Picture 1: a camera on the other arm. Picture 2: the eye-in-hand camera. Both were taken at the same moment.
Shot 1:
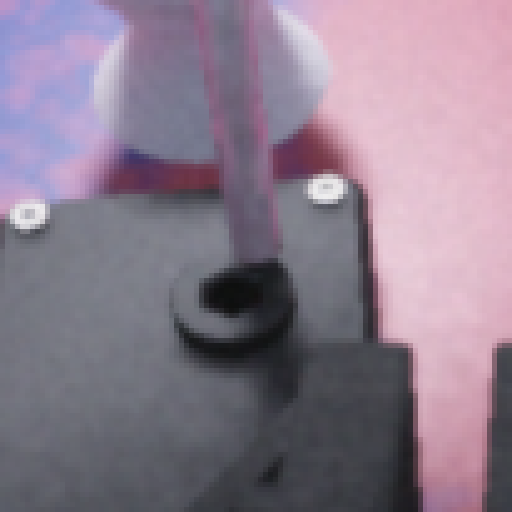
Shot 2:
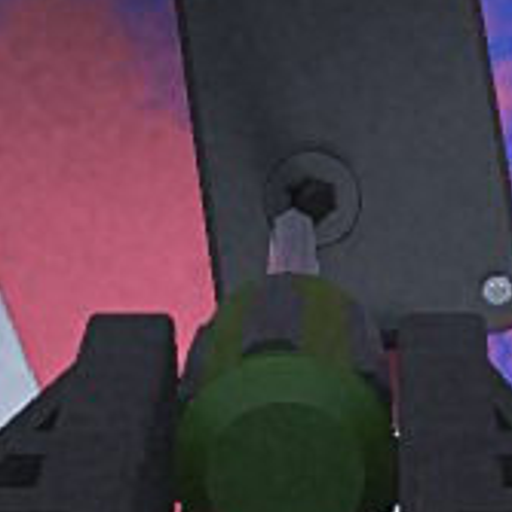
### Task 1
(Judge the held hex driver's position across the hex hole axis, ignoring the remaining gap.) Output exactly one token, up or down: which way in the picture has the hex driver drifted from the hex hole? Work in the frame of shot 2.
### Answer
down

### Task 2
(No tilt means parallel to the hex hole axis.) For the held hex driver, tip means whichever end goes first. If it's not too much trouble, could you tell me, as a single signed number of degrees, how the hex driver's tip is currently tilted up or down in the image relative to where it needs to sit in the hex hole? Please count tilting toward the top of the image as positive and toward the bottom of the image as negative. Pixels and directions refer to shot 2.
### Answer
+20°

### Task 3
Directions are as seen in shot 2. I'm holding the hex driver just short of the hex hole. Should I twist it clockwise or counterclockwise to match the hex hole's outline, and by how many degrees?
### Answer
Counterclockwise, 9 degrees.

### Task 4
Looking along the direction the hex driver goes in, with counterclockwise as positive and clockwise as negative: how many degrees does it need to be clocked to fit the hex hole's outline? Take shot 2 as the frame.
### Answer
9°

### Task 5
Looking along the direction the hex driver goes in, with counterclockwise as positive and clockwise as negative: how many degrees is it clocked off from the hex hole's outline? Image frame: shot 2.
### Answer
-9°

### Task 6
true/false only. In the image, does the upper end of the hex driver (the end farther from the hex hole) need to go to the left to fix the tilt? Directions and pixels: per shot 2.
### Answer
true

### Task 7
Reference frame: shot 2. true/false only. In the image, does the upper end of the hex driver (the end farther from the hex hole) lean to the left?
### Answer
false

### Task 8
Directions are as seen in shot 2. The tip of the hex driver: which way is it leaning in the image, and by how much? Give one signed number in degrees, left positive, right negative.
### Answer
3°

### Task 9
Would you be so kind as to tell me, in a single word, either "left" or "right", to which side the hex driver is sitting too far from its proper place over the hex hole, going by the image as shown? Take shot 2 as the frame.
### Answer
left

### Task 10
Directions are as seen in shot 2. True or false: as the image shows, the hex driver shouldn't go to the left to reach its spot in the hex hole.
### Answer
True

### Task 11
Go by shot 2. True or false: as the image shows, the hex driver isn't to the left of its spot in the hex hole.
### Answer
False
